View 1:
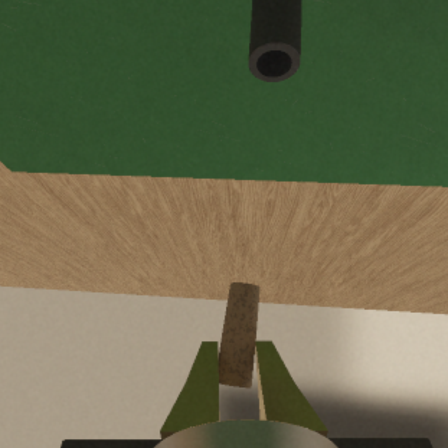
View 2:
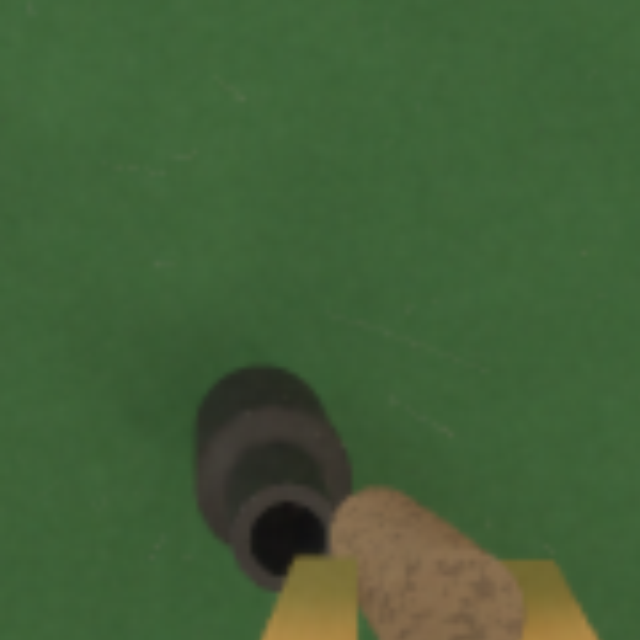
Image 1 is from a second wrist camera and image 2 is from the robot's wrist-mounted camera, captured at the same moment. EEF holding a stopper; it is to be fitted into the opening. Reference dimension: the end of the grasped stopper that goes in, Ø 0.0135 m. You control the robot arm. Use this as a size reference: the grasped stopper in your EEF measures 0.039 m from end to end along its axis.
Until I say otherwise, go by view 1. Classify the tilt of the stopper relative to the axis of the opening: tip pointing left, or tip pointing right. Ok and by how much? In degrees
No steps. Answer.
Right, 4°
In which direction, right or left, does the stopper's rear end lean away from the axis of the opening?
Left
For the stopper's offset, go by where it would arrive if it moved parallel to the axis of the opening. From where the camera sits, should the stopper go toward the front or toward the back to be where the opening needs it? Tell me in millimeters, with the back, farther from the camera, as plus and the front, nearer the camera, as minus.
-22 mm
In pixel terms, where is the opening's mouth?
(274, 64)
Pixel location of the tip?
(245, 285)
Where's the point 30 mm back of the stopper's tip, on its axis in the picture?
(236, 360)
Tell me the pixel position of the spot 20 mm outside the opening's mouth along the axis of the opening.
(272, 107)
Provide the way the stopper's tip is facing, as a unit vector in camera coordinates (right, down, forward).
[0.14, -0.97, 0.19]
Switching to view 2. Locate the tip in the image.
(378, 536)
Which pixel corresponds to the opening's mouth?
(287, 539)
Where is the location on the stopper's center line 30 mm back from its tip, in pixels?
(431, 595)
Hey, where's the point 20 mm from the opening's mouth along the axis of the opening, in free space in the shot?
(295, 569)
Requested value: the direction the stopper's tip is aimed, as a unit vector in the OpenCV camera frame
[-0.14, -0.06, 0.99]
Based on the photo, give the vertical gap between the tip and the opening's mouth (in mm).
87 mm
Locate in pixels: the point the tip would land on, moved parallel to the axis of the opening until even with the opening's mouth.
(319, 416)
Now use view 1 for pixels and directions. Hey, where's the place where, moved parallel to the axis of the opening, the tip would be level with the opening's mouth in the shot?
(255, 102)
